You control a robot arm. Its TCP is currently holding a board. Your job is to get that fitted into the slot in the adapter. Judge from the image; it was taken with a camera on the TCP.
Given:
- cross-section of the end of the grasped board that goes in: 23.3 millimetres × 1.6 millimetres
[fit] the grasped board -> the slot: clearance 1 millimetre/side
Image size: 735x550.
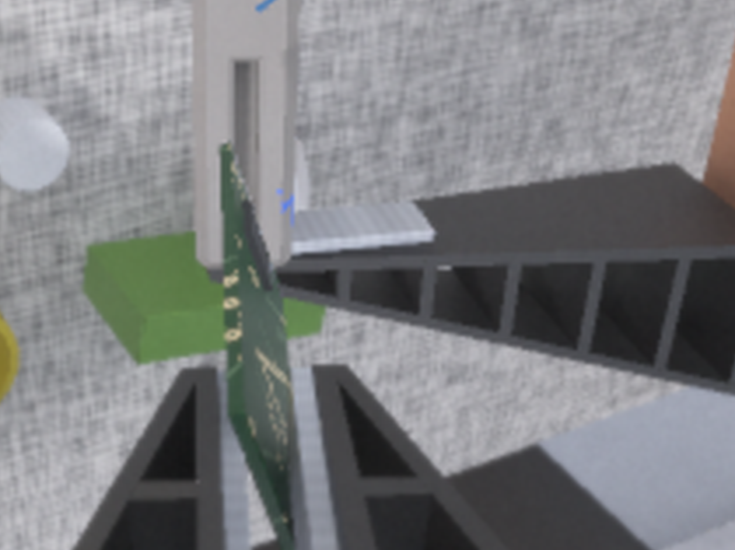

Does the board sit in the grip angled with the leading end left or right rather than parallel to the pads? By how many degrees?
Right, 1°
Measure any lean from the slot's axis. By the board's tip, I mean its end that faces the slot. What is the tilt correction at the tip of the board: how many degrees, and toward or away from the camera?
3° away from the camera
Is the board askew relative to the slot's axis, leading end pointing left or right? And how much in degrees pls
Right, 1°
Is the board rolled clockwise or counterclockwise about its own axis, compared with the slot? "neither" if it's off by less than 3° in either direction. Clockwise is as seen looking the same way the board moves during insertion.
Counterclockwise
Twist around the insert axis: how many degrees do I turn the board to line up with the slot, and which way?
18°, clockwise
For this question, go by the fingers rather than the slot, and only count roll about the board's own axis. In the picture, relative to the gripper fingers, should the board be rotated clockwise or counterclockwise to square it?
It should be rotated clockwise.
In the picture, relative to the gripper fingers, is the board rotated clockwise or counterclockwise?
It's rotated counterclockwise.
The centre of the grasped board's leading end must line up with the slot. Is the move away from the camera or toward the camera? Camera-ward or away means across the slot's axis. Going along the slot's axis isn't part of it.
Toward
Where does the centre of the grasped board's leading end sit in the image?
(251, 220)
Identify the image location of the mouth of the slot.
(246, 147)
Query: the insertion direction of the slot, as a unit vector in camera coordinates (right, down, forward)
[0.01, -0.56, 0.83]
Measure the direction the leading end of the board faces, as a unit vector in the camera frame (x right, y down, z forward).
[0.02, -0.60, 0.80]
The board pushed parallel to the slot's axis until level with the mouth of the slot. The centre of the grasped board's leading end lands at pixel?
(245, 162)
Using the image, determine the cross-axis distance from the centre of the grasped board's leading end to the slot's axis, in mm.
2 mm
